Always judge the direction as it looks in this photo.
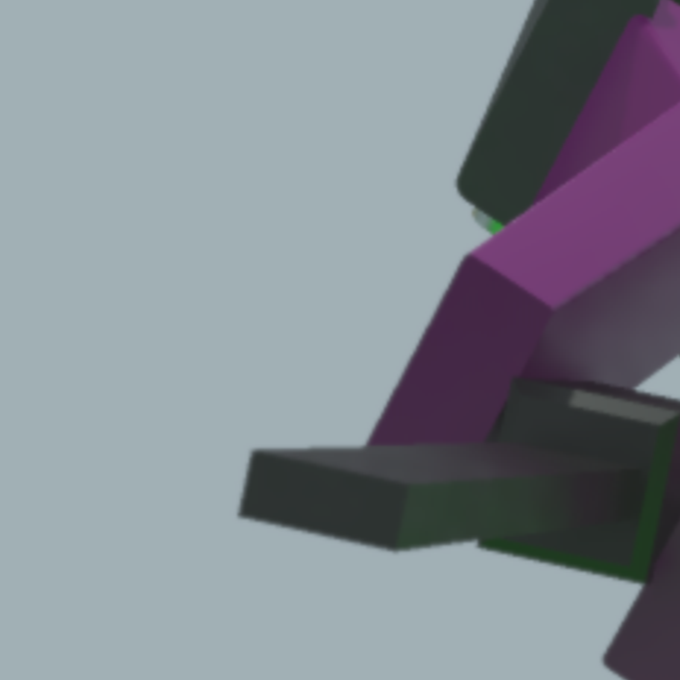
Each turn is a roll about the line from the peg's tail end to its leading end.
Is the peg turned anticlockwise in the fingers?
Yes
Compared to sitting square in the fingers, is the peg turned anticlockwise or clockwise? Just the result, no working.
Anticlockwise
